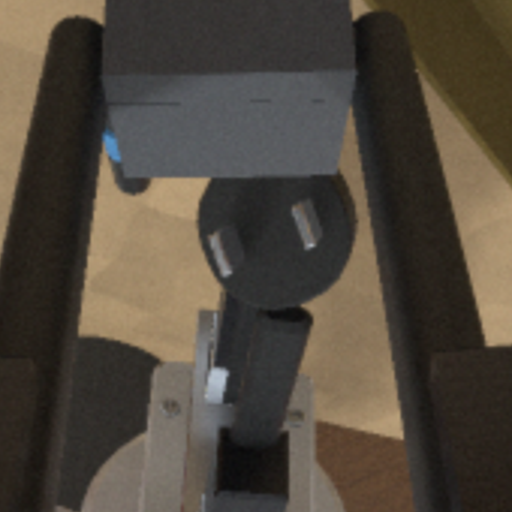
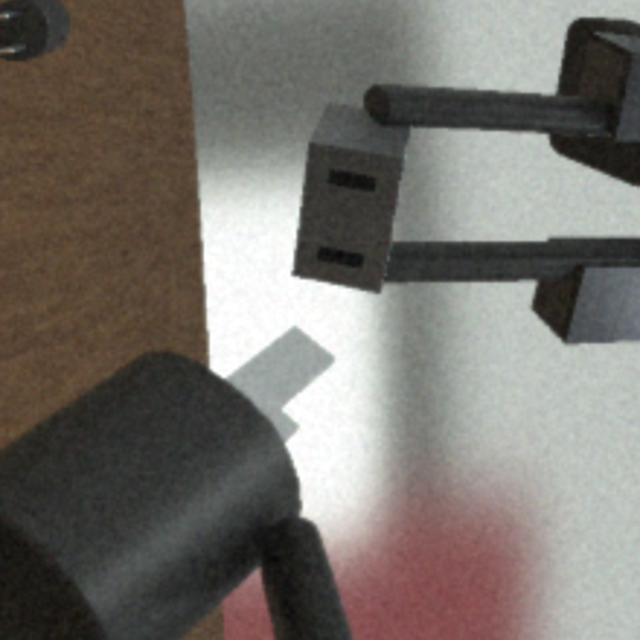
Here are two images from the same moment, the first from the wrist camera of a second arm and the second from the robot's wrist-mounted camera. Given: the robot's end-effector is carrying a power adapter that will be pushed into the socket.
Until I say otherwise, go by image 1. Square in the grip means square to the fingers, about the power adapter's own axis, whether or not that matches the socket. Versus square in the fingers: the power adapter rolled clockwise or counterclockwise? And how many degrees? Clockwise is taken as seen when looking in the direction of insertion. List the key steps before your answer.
Across its tip, its midline runs from (254, 220) to (268, 261)
Square in the fingers, that would run from (259, 219) to (262, 262)
So it's rolled about 15° clockwise
So: clockwise, 15 degrees
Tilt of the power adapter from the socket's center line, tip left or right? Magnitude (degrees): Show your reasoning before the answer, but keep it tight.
Tip at (261, 241)
30 mm back along its center line: (281, 223)
If it were straight, that would be at (257, 297)
The difference has a component of 22.2 px right
At about 5.99 px/mm, that's 22.2 / 5.99 = 3.7 mm
Its back end leans asin(3.7 / 30) = 7° that way, so its tip points left
So: left, 7 degrees
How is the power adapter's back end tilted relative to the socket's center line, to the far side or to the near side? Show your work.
Tip at (261, 241)
30 mm back along its center line: (281, 223)
If it were straight, that would be at (257, 297)
The difference has a component of 69.6 px to the far side
At about 5.56 px/mm, that's 69.6 / 5.56 = 12.5 mm
Its back end leans asin(12.5 / 30) = 25° that way, so its tip points to the near side
So: far side
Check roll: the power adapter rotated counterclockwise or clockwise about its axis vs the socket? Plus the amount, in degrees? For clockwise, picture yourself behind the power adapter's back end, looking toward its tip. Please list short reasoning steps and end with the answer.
Across its tip, its midline runs from (254, 220) to (268, 261)
Matched to the socket, that would run from (260, 219) to (262, 262)
So it's rolled about 17° clockwise
So: clockwise, 17 degrees
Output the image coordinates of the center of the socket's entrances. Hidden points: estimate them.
(229, 116)
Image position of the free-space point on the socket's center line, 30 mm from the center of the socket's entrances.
(231, 211)
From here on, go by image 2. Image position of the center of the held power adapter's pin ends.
(298, 378)
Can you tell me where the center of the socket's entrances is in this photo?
(346, 219)
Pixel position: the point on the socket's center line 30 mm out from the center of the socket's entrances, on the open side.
(318, 302)
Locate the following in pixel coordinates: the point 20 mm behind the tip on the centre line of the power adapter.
(191, 465)
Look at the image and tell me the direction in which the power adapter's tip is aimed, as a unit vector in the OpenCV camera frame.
[0.69, -0.44, 0.57]
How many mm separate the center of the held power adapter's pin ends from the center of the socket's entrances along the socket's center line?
42.7 mm
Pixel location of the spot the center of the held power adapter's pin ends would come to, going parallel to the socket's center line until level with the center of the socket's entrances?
(342, 244)
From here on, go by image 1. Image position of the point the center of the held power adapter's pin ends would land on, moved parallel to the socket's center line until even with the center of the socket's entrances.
(268, 115)
